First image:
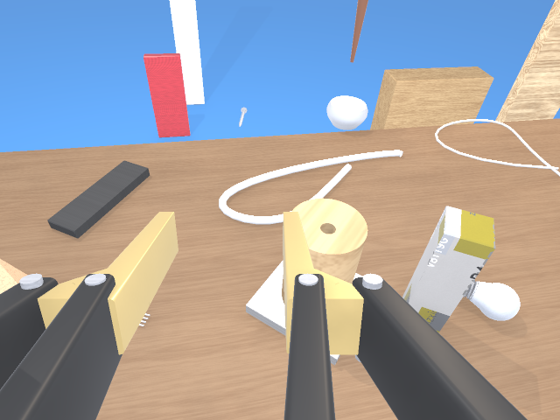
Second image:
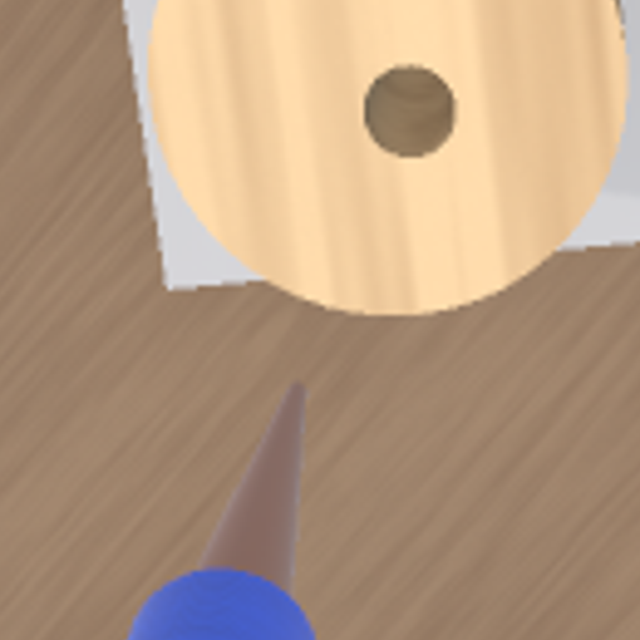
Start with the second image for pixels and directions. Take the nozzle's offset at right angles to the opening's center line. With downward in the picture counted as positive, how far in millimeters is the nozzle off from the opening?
+1.0 mm
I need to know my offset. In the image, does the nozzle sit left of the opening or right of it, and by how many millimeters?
Left of it, 3.5 mm
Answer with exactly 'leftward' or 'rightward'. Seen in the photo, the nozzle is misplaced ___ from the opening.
leftward
